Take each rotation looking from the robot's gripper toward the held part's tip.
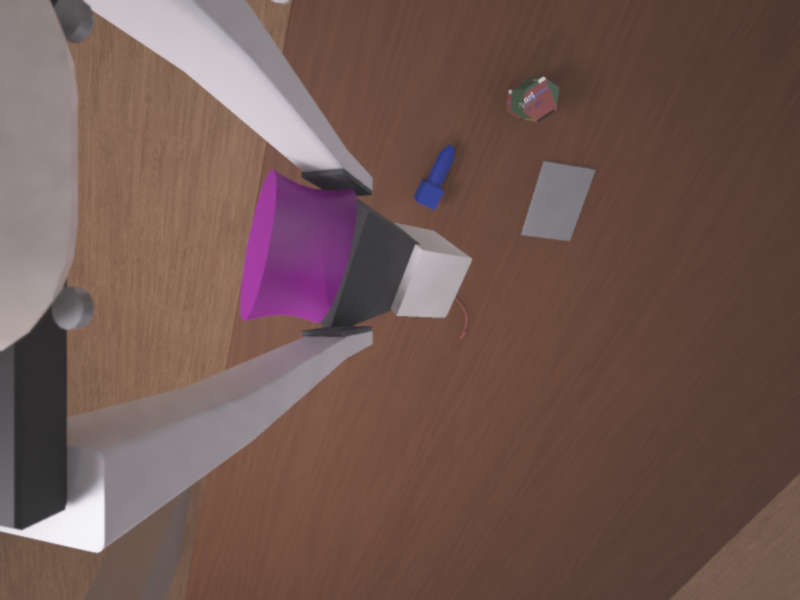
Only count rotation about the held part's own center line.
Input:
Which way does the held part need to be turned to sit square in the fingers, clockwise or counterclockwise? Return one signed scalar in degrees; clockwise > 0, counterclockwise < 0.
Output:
-31
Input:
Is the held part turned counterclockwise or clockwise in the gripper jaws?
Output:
clockwise
